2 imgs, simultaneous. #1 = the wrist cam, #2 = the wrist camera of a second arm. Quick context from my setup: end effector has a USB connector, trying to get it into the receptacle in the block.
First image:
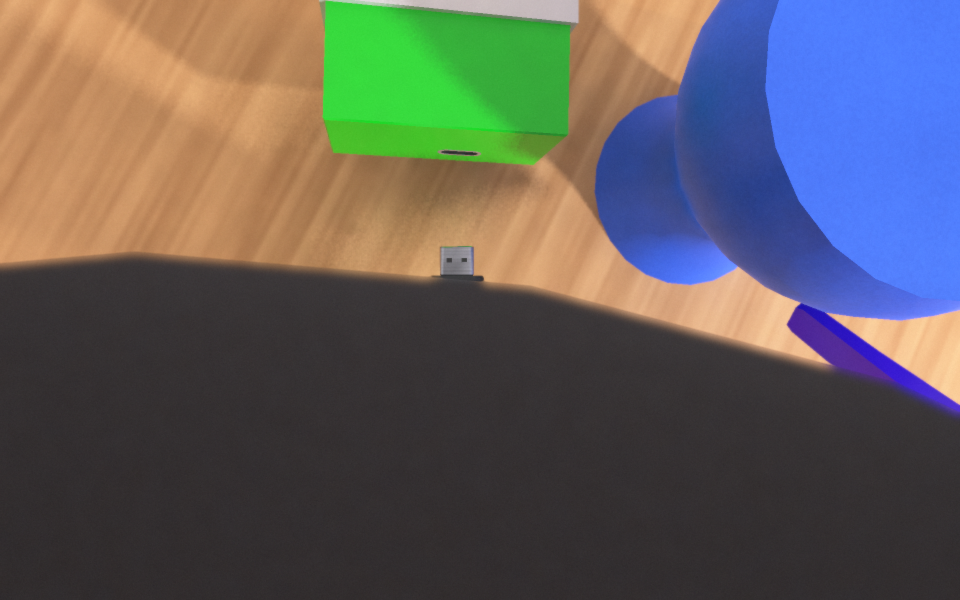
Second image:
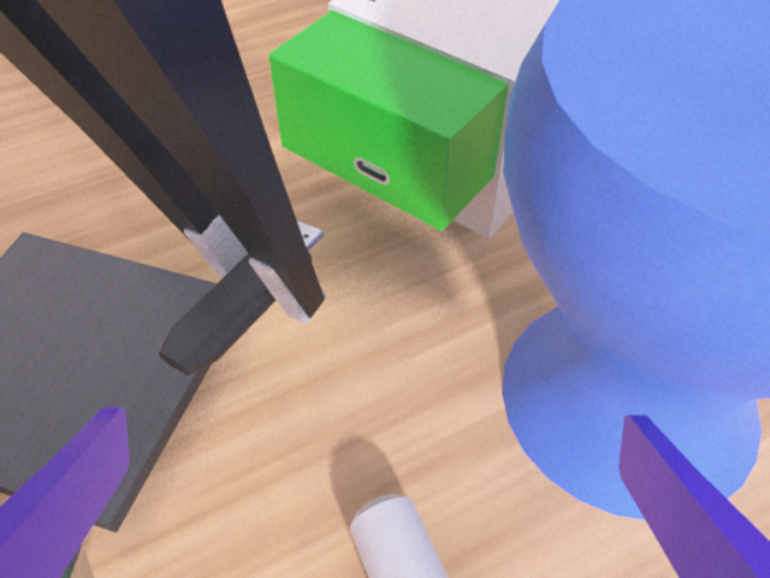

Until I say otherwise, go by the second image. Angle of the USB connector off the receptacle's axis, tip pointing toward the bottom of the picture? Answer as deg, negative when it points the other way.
-2.5
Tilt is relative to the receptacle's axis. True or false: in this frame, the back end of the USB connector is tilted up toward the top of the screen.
False
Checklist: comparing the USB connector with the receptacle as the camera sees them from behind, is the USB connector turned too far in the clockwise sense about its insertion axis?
No
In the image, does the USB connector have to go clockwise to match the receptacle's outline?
Yes.
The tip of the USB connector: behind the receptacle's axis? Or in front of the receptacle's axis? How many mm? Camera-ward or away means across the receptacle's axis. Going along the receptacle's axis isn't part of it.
Behind, 1 mm
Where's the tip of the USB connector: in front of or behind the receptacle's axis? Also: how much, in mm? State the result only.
Behind, 1 mm
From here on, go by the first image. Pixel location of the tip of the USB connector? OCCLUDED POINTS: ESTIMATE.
(456, 246)
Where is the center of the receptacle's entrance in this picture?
(459, 152)
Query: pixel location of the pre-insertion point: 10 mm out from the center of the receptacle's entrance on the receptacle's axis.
(458, 194)
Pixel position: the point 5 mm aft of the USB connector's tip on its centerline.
(456, 267)
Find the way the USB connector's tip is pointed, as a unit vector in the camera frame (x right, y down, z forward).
[0.00, -1.00, -0.02]
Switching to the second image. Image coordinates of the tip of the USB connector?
(310, 228)
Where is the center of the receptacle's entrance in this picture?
(371, 170)
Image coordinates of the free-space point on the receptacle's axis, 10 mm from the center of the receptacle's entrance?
(345, 194)
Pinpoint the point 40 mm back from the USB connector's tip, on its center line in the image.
(185, 352)
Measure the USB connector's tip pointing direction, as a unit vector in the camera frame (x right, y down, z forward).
[0.58, -0.66, 0.48]
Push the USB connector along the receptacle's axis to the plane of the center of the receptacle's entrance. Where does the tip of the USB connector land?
(371, 174)
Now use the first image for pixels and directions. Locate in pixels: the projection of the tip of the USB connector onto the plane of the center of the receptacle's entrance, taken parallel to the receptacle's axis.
(458, 153)
